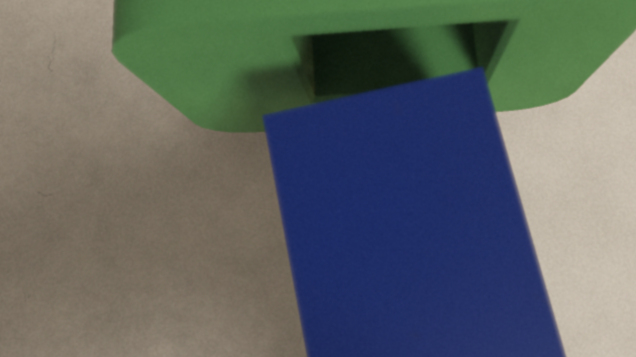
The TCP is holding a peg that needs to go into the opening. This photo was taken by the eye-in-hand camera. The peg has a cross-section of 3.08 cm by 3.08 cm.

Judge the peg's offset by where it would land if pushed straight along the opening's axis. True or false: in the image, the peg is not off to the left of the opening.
False

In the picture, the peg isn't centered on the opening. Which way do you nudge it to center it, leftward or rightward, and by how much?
Rightward, 4.7 mm

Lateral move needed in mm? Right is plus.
4.7 mm

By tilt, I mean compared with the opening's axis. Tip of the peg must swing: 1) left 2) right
2

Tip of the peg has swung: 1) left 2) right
1

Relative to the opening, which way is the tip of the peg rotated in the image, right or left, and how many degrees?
Left, 8 degrees
